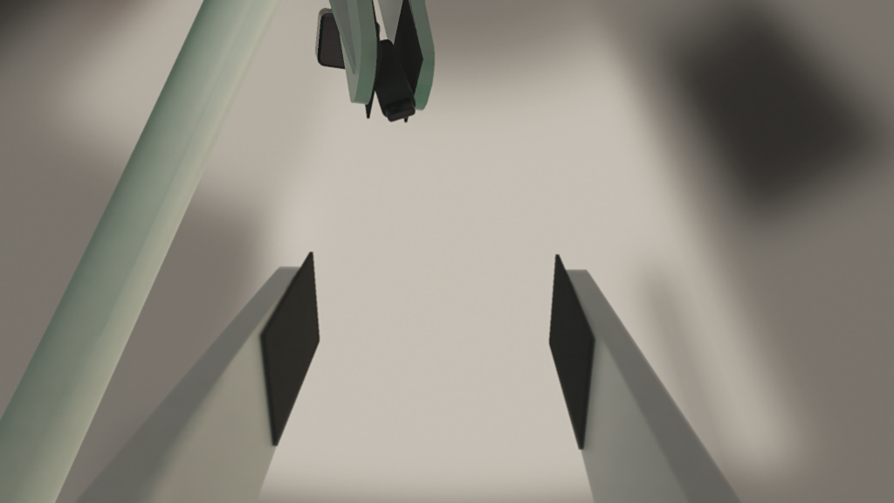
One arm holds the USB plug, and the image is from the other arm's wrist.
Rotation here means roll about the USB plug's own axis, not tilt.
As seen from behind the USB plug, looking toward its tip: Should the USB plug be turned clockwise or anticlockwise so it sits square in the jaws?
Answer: anticlockwise
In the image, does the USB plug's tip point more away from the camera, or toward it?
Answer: toward
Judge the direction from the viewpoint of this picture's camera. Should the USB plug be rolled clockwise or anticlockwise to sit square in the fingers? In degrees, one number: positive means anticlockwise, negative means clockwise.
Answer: -26
